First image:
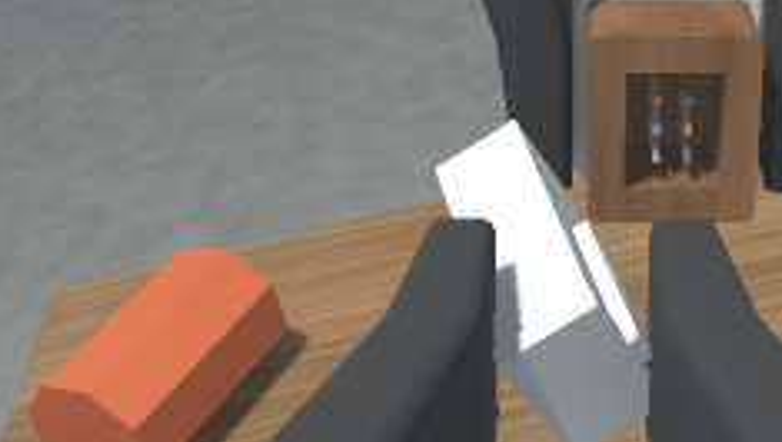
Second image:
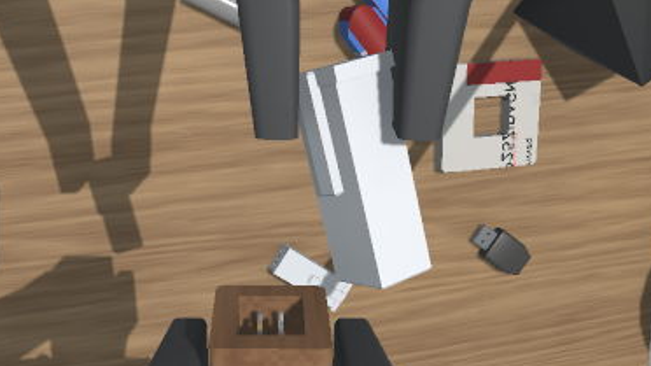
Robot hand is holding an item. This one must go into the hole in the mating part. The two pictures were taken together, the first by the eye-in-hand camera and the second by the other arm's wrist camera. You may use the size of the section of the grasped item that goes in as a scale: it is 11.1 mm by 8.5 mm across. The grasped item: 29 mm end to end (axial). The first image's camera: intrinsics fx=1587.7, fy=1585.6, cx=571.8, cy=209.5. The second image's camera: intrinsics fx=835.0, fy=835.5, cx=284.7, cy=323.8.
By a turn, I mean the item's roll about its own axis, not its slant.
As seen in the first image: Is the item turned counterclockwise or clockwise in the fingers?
Counterclockwise
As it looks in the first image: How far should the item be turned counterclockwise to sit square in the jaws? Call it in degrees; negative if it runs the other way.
-29
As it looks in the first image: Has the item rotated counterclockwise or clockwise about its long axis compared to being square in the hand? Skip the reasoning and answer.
Counterclockwise
